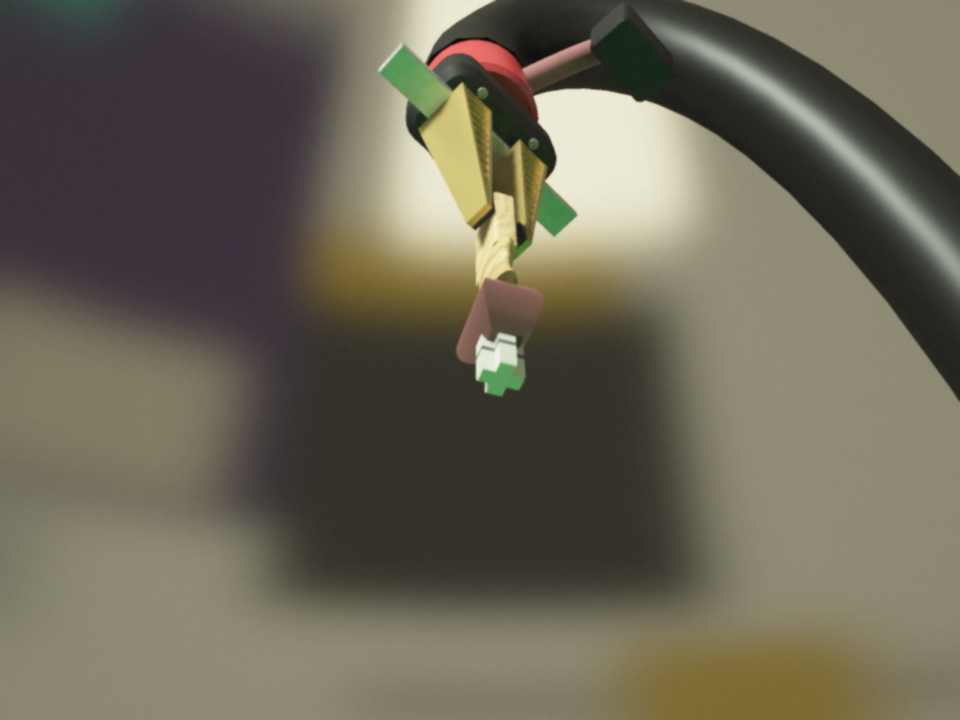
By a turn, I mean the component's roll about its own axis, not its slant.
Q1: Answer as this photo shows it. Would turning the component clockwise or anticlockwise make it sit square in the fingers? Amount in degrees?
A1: Clockwise, 27°
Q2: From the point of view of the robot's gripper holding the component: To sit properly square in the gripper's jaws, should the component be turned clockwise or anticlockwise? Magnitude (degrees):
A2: Anticlockwise, 27°
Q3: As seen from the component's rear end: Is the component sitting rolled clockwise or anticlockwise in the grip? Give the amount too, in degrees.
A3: Clockwise, 27°
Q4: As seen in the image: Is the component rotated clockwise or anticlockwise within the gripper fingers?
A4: Anticlockwise
